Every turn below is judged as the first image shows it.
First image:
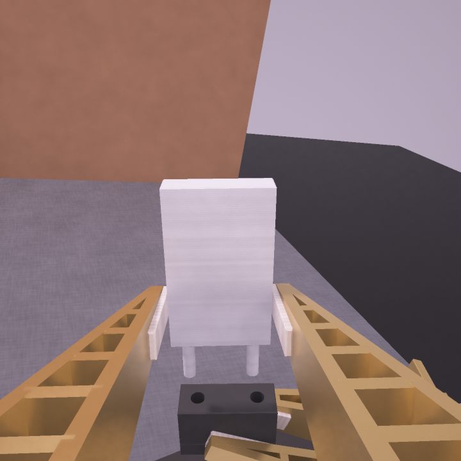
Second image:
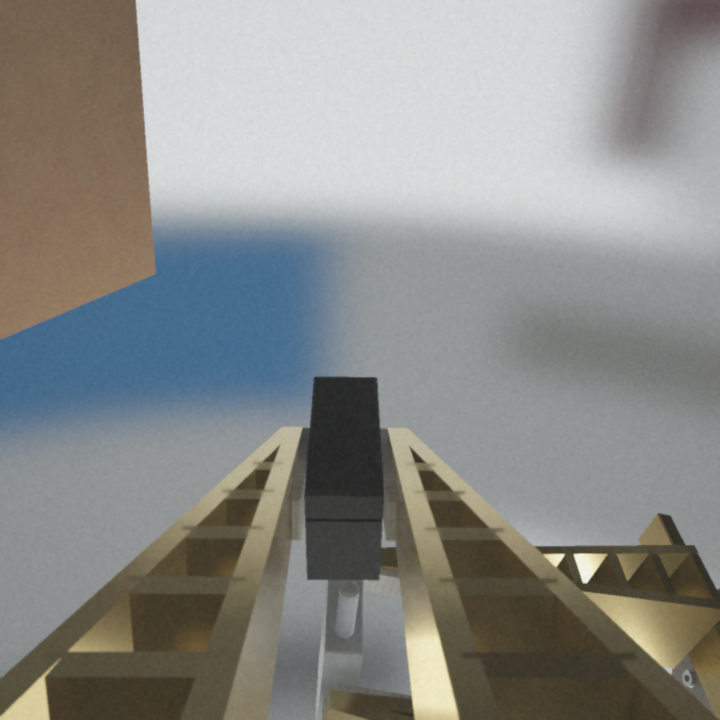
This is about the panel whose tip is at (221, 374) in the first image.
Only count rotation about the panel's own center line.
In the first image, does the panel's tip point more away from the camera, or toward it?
Away
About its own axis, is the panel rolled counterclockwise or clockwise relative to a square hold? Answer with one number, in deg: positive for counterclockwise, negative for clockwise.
0
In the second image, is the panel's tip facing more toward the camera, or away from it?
Toward
